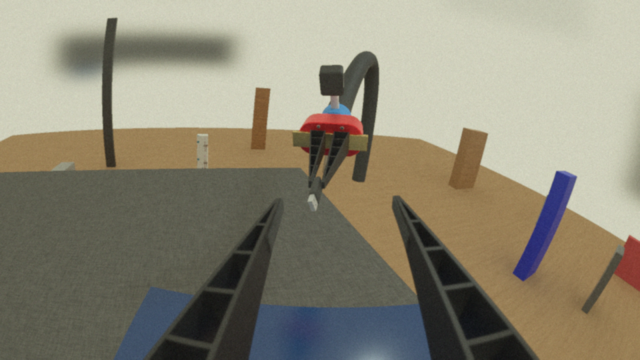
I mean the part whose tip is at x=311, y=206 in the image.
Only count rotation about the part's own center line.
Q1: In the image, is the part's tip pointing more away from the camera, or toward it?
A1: Toward

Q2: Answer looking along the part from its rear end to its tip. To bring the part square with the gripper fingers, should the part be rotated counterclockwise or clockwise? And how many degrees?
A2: Counterclockwise, 18°

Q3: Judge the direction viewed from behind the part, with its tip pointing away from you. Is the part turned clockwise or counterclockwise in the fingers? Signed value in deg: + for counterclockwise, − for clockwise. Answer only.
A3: -18

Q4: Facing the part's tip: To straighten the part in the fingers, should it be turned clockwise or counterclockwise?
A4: Clockwise
